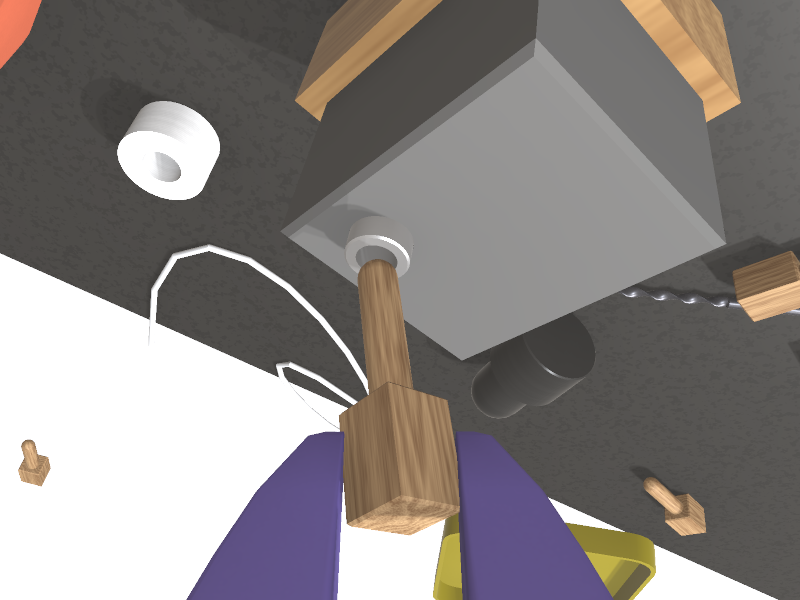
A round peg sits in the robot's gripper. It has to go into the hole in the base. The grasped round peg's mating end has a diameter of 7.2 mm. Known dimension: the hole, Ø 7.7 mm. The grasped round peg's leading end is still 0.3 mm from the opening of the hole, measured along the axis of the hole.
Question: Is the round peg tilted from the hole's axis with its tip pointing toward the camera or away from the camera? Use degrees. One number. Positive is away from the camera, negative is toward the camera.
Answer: -1
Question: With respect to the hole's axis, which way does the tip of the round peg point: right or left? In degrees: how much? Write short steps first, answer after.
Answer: Tip at (375, 263)
30 mm back along its center line: (393, 413)
If it were straight, that would be at (341, 406)
The difference has a component of 53.0 px right
At about 6.41 px/mm, that's 53.0 / 6.41 = 8.3 mm
Its tail end leans asin(8.3 / 30) = 16° that way, so its tip points left
=> left, 16°
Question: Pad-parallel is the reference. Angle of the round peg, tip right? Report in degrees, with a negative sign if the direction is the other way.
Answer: -6
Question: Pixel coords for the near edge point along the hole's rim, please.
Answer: (379, 246)
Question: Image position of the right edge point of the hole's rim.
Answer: (397, 265)
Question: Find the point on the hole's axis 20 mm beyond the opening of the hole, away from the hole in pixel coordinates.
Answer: (354, 350)
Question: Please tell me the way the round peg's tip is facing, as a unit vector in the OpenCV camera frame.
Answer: [-0.11, -0.81, 0.57]
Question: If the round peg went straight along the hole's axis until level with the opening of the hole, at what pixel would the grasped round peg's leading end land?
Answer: (376, 262)
